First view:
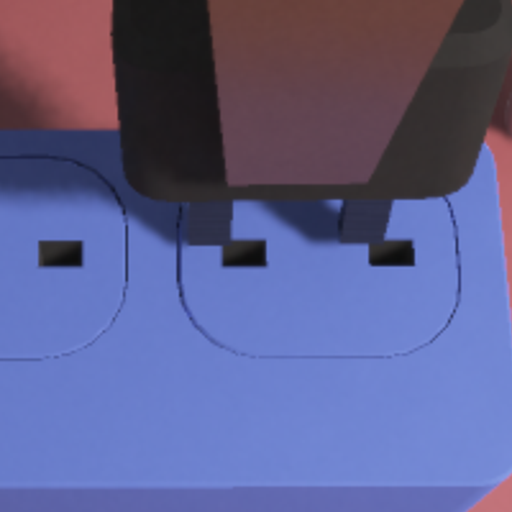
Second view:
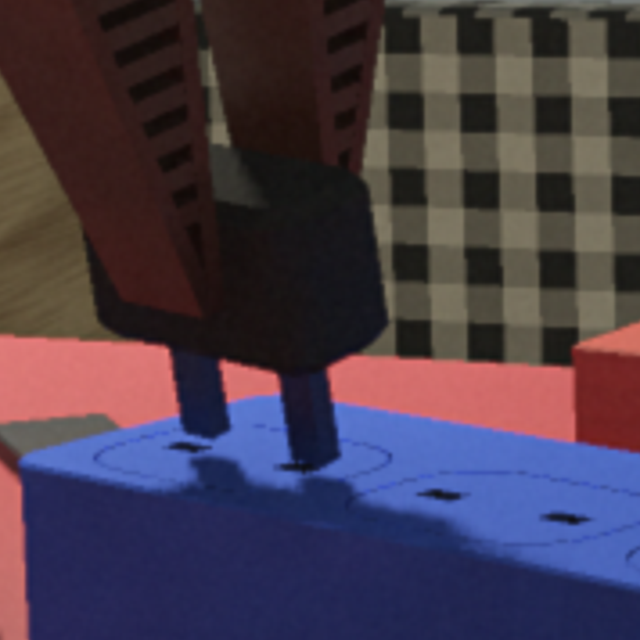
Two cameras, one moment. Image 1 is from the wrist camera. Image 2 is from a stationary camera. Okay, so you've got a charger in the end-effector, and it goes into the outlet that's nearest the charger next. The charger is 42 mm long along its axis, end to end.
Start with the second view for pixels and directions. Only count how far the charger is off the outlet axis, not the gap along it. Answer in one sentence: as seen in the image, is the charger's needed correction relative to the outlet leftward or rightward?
Its needed correction is leftward.
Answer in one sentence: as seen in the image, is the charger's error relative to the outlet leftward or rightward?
Its error is rightward.
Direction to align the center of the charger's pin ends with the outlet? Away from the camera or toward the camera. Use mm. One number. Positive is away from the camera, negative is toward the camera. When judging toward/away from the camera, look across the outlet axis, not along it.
4.6
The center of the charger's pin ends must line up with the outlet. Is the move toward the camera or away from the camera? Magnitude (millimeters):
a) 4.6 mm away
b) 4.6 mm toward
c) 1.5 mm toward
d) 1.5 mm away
a
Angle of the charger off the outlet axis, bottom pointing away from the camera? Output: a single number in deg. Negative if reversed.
10
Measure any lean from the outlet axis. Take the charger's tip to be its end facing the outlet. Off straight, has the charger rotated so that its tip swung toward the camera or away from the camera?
Away from the camera
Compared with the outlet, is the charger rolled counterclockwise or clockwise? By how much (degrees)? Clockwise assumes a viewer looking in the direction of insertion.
clockwise, 1°
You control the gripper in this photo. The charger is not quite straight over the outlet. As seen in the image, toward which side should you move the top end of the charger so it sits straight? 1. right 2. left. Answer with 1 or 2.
1
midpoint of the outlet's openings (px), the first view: [317, 253]
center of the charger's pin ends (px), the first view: [284, 236]
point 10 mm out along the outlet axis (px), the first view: [328, 218]
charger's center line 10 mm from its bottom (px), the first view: [289, 189]
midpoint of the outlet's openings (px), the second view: [242, 457]
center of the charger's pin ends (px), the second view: [261, 447]
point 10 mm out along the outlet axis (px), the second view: [239, 389]
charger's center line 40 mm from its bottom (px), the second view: [219, 187]
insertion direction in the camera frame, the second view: [0.05, 0.99, 0.11]
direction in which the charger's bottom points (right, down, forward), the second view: [0.17, 0.95, 0.27]
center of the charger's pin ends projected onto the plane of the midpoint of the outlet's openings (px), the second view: [261, 464]
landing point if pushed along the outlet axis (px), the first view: [282, 245]
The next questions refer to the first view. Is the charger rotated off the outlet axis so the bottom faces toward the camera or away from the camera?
toward
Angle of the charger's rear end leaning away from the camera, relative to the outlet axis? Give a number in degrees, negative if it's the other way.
10
